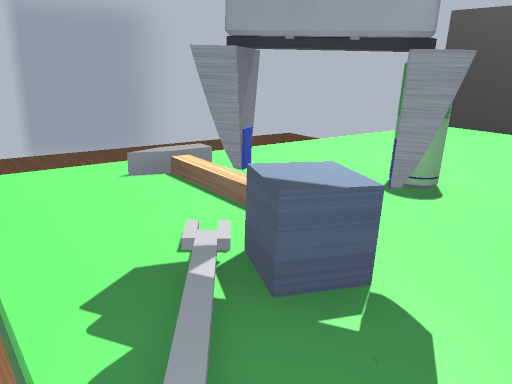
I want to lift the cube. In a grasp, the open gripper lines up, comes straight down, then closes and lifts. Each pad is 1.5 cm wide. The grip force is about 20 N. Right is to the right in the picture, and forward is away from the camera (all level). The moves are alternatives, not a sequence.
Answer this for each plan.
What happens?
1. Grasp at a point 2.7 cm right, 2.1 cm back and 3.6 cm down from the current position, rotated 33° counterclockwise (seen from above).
A finger hits the cube on the way in.
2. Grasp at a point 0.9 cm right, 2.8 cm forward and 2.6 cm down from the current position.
It slips out as the fingers close.
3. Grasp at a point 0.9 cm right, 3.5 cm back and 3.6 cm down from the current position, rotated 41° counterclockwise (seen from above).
It's held firmly, and lifts cleanly.
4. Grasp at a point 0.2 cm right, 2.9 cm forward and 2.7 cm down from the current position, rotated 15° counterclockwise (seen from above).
It slips out as the fingers close.
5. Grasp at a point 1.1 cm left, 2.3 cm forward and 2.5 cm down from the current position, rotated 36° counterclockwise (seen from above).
It's held firmly, and lifts cleanly.
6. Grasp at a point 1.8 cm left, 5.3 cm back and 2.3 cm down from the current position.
It slips out as the fingers close.
